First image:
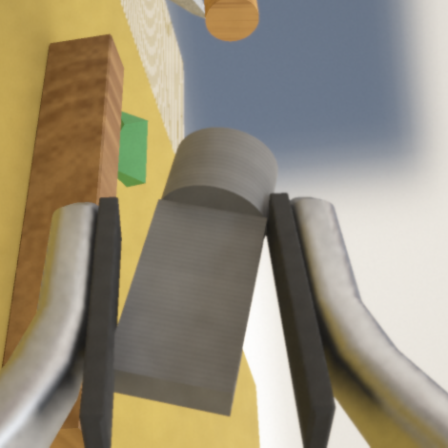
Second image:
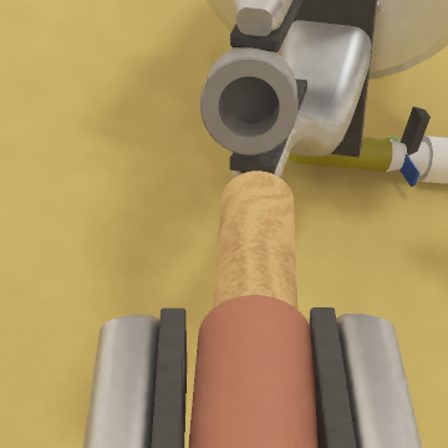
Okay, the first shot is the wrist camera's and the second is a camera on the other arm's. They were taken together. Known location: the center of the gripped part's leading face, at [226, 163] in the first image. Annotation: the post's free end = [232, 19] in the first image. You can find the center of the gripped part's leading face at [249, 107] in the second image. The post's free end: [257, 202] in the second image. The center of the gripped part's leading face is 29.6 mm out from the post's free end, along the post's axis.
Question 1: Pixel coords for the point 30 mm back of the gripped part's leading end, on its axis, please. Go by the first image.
[177, 357]
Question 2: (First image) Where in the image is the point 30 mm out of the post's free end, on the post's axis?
[248, 158]
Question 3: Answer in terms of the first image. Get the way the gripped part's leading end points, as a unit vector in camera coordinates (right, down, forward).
[0.21, -0.76, 0.62]
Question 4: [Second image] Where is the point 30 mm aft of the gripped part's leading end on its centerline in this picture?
[254, 68]
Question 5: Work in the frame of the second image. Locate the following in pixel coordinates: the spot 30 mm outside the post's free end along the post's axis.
[259, 88]
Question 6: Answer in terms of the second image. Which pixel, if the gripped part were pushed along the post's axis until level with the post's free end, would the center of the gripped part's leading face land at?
[245, 222]
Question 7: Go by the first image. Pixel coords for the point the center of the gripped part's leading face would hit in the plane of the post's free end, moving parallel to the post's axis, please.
[214, 27]
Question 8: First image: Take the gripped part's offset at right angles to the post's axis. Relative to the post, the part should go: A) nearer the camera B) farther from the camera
A
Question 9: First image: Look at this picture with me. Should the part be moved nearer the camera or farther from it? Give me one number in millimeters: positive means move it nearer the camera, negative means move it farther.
+1.0 mm
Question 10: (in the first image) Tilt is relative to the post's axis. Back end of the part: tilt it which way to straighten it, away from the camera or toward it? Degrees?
Away from the camera, 3°
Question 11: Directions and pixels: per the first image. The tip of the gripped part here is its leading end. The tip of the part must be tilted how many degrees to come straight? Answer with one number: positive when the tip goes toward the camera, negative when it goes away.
+3°
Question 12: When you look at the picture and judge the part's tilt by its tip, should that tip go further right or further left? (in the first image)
The tip should go further left.
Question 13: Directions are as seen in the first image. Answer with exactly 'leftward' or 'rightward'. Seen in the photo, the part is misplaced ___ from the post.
leftward
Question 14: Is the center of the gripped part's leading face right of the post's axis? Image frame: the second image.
no
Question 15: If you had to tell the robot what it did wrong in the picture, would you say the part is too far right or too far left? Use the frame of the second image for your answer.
I'd say it's too far left.
